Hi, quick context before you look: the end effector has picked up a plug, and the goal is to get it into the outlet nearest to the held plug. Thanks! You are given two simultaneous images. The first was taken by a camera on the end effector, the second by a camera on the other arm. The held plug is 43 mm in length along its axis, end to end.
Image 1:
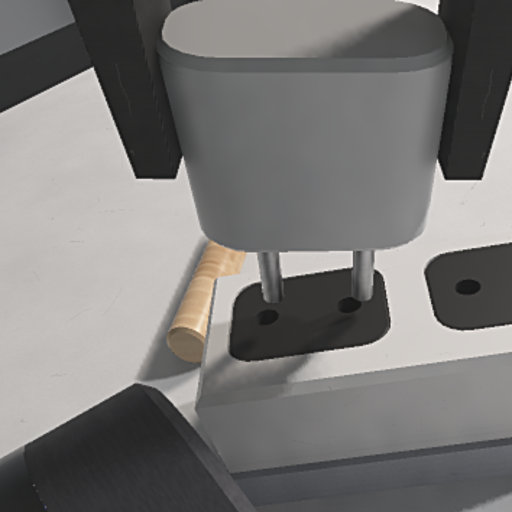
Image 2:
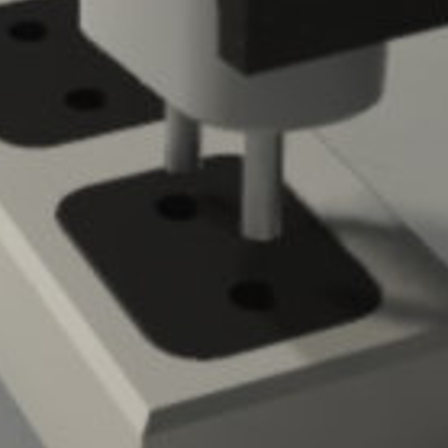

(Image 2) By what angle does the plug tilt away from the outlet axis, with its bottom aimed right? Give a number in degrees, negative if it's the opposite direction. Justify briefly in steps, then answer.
Bottom at [220, 201]
10 mm back along its center line: [223, 122]
If it were straight, that would be at [224, 128]
The difference has a component of 1.6 px left
At about 8.94 px/mm, that's 1.6 / 8.94 = 0.2 mm
Its top leans asin(0.2 / 10) = 1° that way, so its bottom points right
=> +1

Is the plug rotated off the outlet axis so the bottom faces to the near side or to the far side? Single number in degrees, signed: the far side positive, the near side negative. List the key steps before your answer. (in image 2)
If it were straight, the plug would be seen about 55° from end-on
It's seen about 64° from end-on
Its top leans 64 - 55 = 9° to the far side, so its bottom points to the near side
=> -9

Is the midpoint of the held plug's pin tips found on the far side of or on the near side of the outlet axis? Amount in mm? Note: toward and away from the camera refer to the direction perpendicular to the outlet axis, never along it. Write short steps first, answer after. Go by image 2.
Image 2: bottom at [220, 201], outlet at [215, 250]
Image 1: bottom at [318, 297], outlet at [307, 311]
Let g be the gap along the axis, d the offset away from image 2's camera, and s the offset to the right in image 2
s ≈ 0.2 mm
In image 2 it looks 5.7 mm out along the axis: 0.81 g + 0.59 d = 5.7
In image 1 it looks 2.2 mm out along the axis: 0.83 g - 0.33 d - 0.45 s = 2.2
Solving: g = 4.3 mm, d = 3.8 mm
=> 3.8 mm to the far side

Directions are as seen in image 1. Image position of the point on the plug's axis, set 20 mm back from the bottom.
[313, 200]

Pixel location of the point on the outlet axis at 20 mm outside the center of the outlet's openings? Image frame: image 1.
[286, 219]

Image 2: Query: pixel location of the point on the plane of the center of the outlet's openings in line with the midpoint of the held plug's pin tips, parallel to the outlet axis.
[218, 231]

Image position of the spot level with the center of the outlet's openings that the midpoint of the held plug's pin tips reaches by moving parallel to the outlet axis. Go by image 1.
[321, 314]
